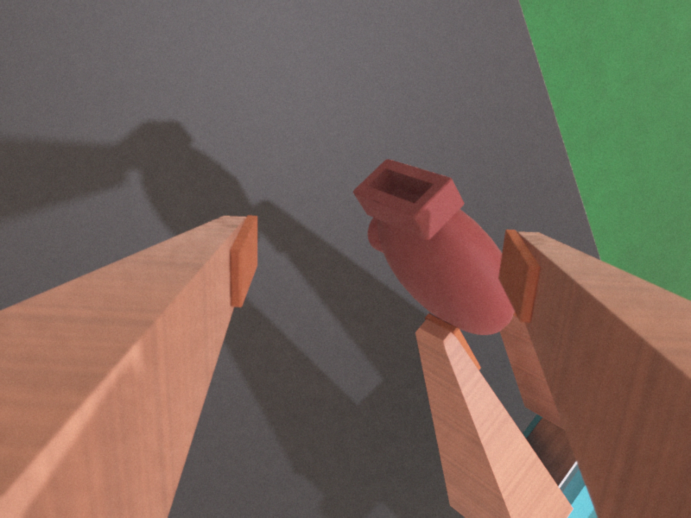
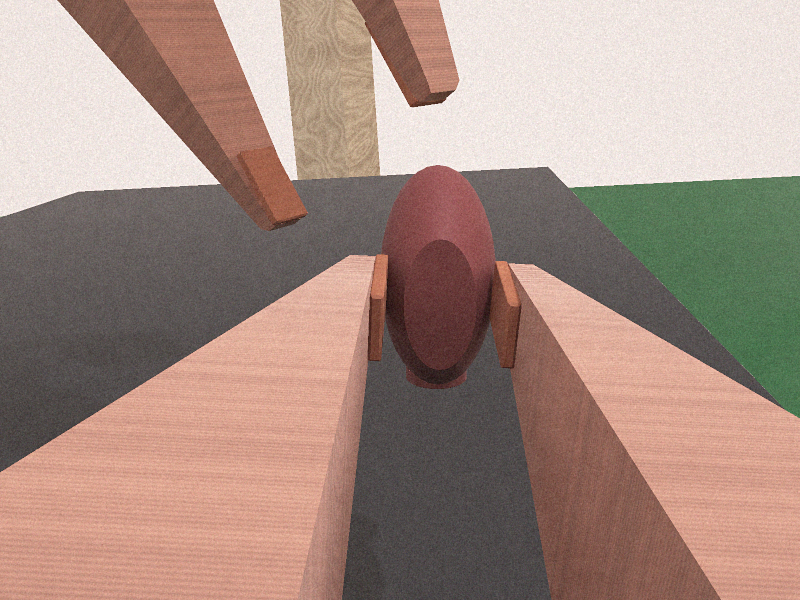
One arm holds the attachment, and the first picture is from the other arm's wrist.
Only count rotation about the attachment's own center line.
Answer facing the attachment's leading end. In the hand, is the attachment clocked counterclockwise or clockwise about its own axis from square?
clockwise

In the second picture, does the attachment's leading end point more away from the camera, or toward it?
away
